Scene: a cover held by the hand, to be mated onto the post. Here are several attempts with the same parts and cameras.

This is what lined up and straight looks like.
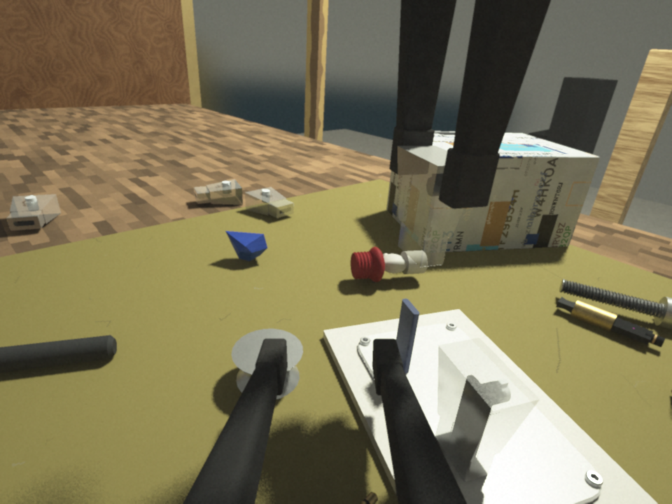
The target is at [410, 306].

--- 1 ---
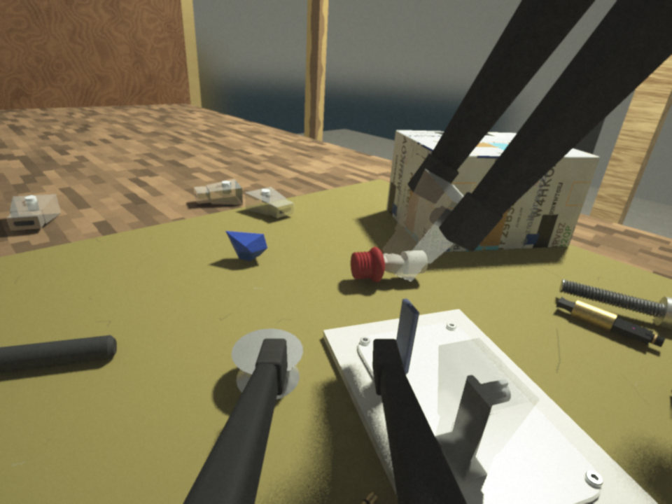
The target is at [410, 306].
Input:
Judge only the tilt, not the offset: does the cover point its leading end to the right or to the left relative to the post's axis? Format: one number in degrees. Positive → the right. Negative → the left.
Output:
-27
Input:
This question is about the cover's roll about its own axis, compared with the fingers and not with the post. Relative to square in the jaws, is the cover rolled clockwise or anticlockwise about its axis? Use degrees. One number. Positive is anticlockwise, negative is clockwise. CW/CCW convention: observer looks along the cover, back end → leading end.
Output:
0

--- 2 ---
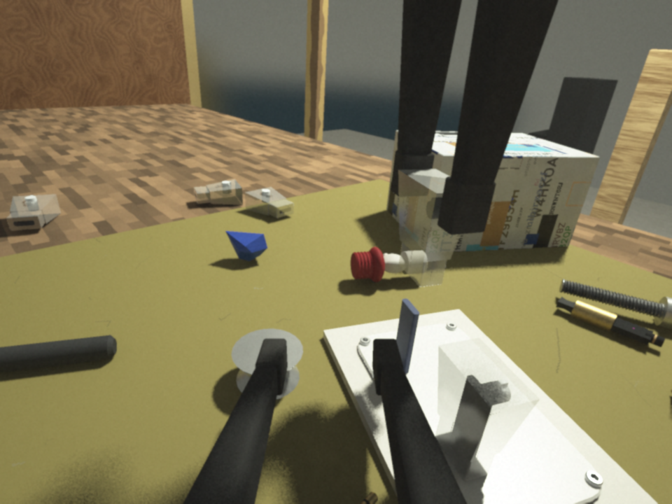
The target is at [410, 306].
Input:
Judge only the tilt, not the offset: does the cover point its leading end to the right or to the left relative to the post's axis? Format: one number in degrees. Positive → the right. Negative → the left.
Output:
0
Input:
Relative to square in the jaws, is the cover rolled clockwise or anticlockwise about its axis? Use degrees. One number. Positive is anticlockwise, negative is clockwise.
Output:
0

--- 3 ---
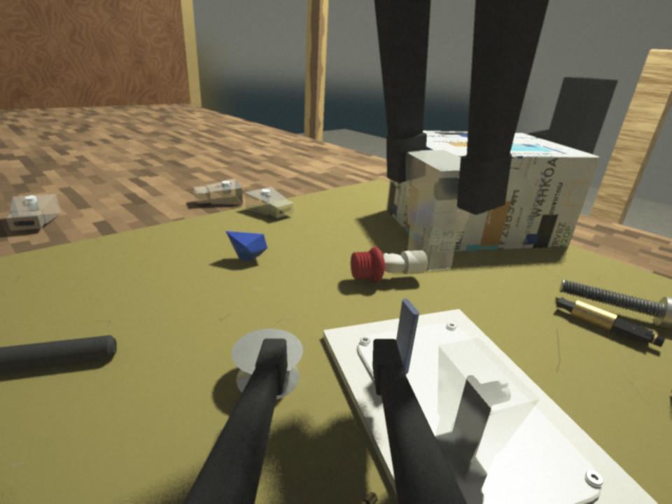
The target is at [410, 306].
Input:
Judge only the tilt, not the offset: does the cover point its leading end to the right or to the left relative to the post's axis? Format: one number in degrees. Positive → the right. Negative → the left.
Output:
2
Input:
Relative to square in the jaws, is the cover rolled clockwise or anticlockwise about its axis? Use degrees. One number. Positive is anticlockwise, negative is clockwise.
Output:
-15

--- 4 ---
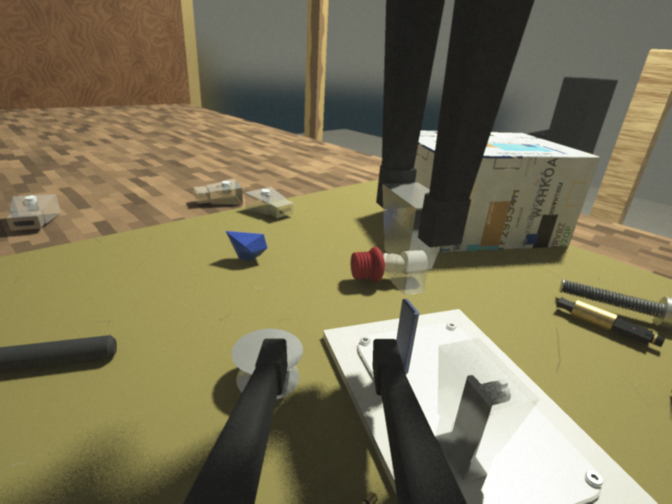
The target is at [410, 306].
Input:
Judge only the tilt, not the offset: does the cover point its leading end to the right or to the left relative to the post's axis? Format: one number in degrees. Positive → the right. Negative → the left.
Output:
0
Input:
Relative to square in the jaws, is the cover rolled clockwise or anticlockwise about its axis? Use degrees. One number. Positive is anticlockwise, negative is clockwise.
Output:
0

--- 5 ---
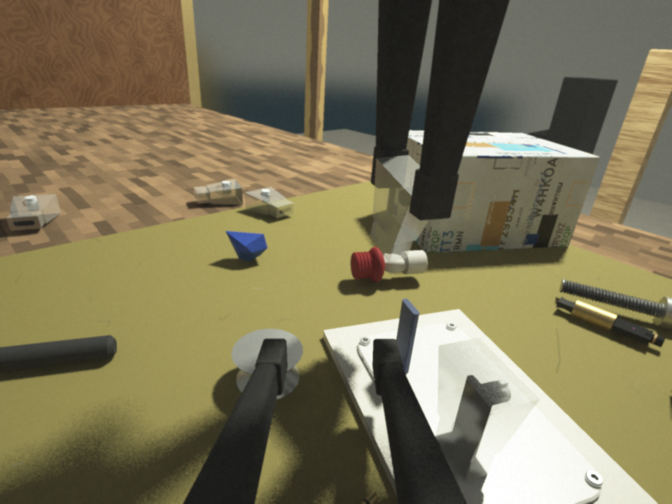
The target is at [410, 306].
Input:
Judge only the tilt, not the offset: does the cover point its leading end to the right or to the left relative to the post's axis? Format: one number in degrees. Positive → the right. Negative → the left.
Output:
-8
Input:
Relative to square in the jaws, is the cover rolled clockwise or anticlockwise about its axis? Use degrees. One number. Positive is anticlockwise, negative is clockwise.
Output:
7

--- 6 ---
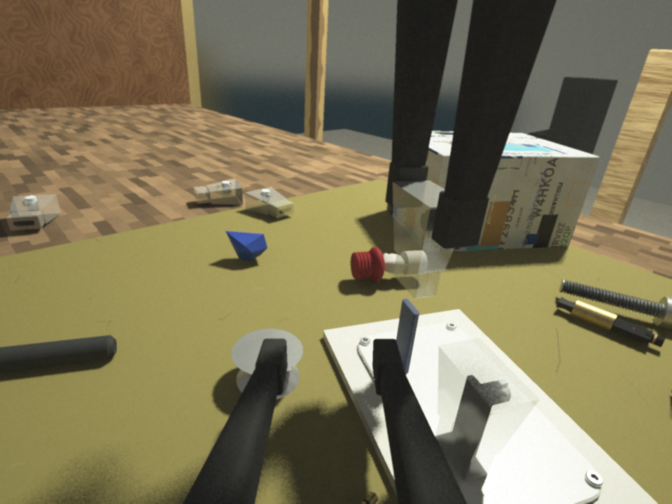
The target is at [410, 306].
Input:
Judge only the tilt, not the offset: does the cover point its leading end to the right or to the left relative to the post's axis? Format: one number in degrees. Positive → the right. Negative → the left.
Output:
0
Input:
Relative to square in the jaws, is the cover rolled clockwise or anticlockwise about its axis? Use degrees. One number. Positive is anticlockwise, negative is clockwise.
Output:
0

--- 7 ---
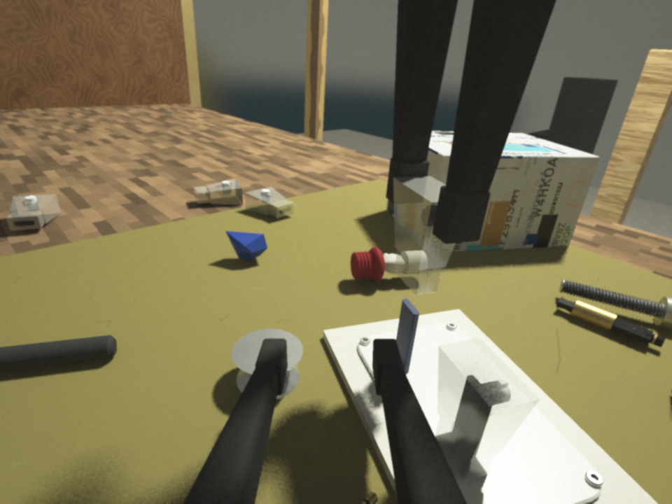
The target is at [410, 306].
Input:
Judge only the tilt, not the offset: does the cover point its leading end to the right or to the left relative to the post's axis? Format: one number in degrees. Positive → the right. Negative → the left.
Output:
0
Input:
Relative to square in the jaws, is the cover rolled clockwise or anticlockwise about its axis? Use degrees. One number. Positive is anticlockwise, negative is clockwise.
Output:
0
